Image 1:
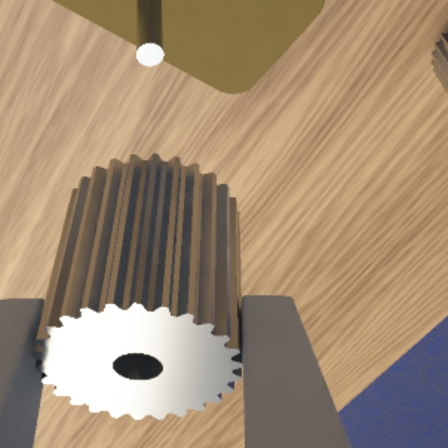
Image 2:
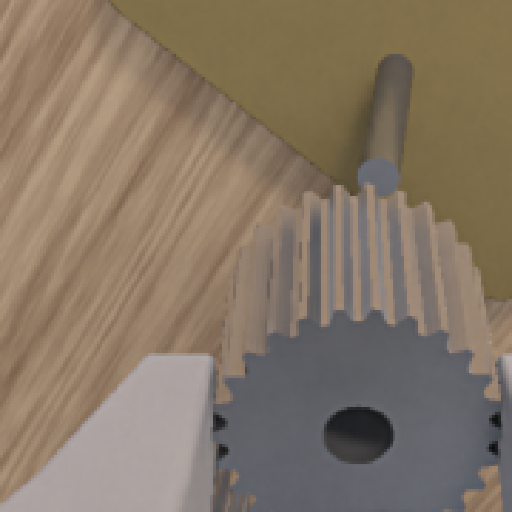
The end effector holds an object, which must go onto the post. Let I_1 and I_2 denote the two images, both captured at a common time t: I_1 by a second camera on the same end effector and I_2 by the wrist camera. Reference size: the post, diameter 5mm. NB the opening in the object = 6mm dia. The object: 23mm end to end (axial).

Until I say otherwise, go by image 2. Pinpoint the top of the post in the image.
[378, 177]

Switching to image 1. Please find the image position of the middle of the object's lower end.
[154, 215]

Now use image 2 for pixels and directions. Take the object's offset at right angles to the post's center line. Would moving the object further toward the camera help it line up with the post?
No

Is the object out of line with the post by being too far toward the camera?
Yes

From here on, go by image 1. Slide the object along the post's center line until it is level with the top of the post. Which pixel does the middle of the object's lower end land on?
[151, 72]

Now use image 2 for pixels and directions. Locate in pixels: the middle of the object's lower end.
[354, 299]

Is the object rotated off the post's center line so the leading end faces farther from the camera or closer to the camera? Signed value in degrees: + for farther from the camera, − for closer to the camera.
1

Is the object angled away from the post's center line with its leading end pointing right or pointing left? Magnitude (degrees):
Left, 5°

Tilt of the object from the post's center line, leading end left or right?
Left

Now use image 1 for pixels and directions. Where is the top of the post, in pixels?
[150, 54]

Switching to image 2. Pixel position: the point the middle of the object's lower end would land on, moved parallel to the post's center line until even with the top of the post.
[379, 145]

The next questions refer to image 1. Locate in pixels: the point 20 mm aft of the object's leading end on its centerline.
[140, 343]

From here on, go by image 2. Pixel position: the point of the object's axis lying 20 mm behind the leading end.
[357, 415]

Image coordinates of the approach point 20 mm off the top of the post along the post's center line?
[365, 259]

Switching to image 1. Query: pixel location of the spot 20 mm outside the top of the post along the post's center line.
[150, 125]
